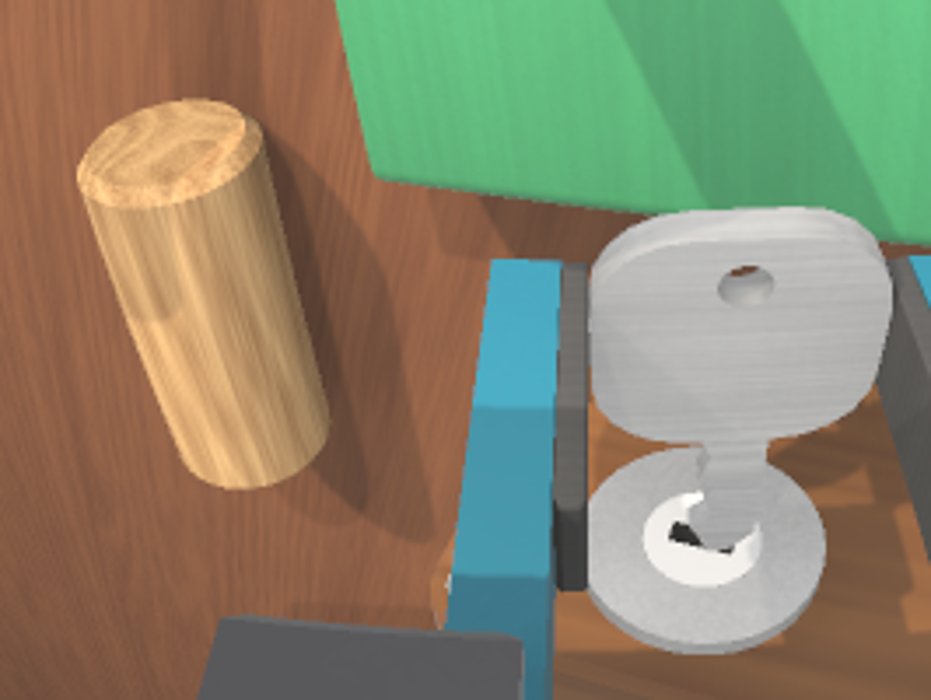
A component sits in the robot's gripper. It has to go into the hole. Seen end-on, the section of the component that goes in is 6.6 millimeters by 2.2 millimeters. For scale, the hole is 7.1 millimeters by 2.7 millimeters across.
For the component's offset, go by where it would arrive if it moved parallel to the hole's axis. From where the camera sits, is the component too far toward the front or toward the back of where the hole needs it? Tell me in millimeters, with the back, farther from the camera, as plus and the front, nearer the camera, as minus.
-5.4 mm
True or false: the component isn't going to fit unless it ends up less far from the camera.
False
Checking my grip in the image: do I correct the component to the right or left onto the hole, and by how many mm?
Left, 1.4 mm
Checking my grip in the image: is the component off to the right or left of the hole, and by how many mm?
Right, 1.4 mm
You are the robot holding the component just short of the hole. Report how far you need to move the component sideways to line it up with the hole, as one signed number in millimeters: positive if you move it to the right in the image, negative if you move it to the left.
-1.4 mm
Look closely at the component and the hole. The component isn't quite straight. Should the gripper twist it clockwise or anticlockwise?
clockwise
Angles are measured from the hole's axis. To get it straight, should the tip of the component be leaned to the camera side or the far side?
Lean it 5° to the camera side.
